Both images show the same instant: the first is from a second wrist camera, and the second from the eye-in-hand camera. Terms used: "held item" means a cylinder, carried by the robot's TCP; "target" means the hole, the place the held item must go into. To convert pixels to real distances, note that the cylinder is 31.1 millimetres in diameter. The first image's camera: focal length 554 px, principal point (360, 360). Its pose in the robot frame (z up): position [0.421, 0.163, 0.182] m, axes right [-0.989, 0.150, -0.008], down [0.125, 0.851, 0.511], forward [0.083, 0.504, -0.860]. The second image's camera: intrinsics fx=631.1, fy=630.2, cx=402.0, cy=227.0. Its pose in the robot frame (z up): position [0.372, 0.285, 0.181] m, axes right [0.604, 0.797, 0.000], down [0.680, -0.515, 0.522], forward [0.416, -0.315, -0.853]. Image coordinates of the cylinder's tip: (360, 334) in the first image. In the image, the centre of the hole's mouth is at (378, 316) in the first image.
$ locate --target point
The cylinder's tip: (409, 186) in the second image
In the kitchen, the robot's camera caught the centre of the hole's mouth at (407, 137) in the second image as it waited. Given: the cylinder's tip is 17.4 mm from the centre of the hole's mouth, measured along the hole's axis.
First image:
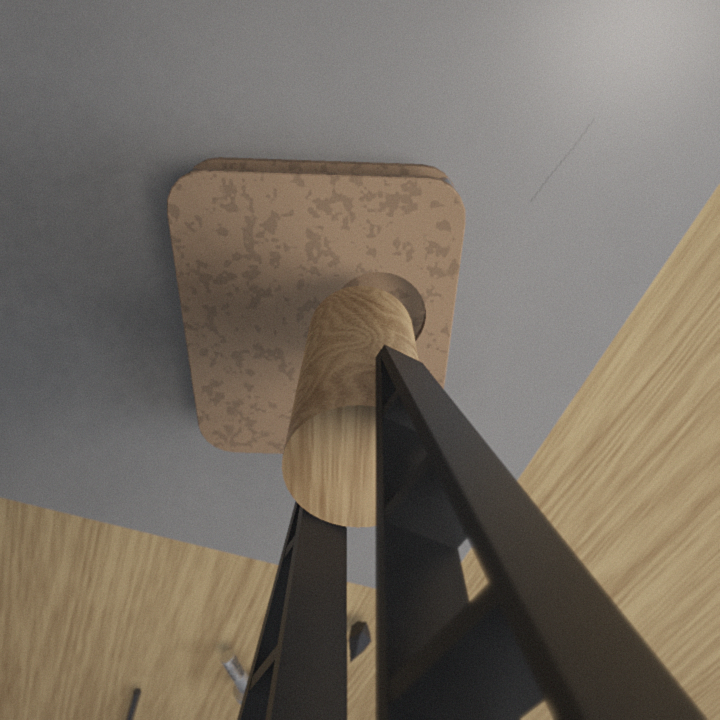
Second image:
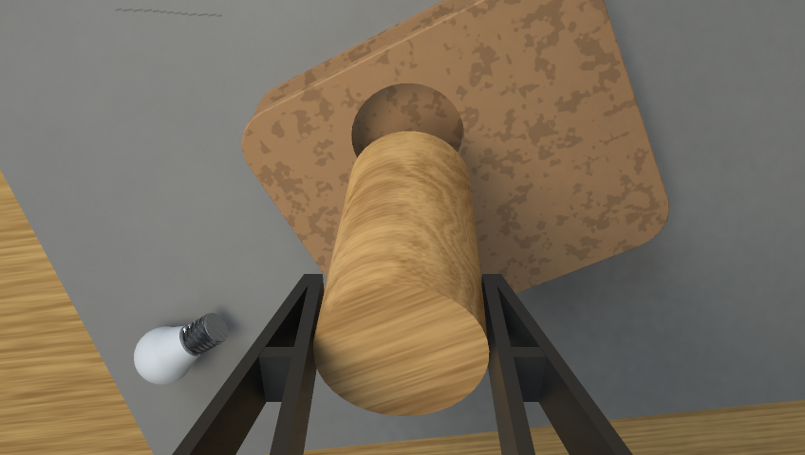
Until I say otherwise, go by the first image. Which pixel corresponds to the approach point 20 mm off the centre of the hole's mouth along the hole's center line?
(379, 346)

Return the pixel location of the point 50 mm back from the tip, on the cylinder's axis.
(359, 433)

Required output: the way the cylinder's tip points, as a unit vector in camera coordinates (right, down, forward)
[0.01, -0.48, 0.88]

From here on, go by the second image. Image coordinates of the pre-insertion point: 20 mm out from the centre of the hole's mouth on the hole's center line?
(408, 169)

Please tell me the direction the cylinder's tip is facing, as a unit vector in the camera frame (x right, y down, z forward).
[0.04, -0.54, 0.84]

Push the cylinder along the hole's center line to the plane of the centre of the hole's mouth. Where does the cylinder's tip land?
(409, 157)

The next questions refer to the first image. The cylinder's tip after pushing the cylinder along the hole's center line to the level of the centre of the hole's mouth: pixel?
(361, 309)

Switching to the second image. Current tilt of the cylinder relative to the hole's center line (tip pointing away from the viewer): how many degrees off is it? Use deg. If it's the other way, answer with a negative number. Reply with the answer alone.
-1

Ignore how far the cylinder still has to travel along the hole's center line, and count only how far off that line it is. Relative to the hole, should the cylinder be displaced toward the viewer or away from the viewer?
Toward the viewer

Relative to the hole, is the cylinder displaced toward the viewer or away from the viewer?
Away from the viewer

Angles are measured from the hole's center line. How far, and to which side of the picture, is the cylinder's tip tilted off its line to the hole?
2° to the right

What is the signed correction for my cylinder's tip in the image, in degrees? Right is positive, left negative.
-2°

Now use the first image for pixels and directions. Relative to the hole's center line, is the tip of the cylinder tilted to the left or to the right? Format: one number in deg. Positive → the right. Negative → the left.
0
